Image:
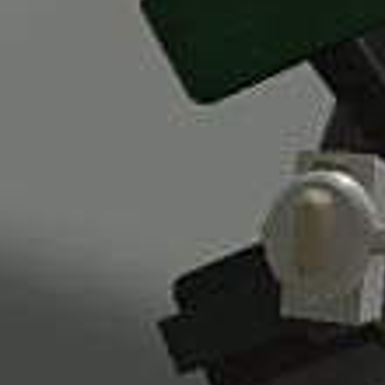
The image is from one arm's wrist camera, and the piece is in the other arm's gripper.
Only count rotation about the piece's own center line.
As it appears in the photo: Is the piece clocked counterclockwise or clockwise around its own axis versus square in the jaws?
clockwise
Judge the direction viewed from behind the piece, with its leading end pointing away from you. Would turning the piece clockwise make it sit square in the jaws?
yes
